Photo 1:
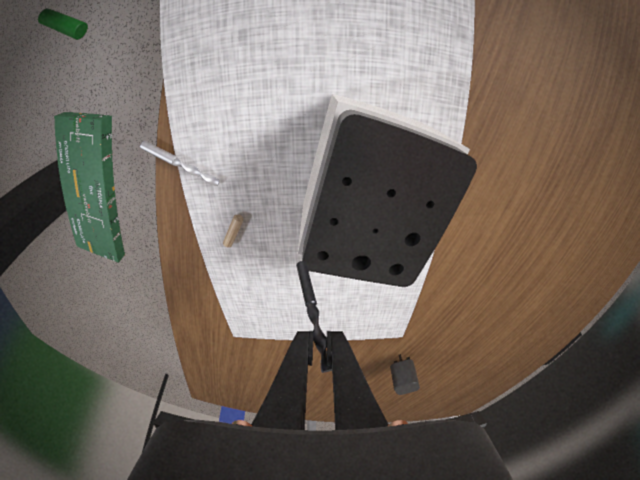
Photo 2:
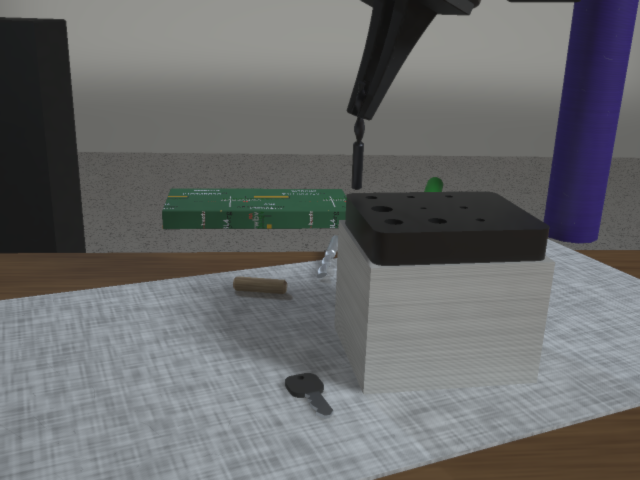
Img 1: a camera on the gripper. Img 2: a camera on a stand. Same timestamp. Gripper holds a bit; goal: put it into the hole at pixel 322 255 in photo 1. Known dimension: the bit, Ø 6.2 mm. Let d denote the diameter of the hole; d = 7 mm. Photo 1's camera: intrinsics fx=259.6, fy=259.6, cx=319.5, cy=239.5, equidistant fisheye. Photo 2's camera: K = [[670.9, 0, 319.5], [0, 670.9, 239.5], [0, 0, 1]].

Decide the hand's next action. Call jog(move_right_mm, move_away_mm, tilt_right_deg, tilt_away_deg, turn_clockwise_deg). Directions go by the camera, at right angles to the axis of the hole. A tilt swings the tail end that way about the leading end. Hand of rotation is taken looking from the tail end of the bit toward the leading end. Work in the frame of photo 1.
jog(12.0, -4.1, -13, -7, 0)

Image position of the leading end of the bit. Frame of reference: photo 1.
(301, 263)

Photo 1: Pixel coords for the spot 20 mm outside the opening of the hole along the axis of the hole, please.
(323, 280)

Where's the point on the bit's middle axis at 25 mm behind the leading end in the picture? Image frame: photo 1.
(310, 299)

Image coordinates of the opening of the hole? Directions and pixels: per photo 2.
(371, 197)

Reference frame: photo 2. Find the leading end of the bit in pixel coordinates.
(356, 187)

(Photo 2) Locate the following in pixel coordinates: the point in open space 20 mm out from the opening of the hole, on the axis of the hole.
(373, 163)

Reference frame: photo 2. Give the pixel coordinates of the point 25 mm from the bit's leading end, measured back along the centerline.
(358, 148)

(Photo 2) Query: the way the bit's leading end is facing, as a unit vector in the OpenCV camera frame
[-0.01, 0.83, 0.55]

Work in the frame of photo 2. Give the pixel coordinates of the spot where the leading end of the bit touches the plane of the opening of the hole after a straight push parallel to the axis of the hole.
(356, 192)

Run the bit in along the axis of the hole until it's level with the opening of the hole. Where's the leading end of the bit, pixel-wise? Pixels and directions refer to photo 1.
(301, 260)
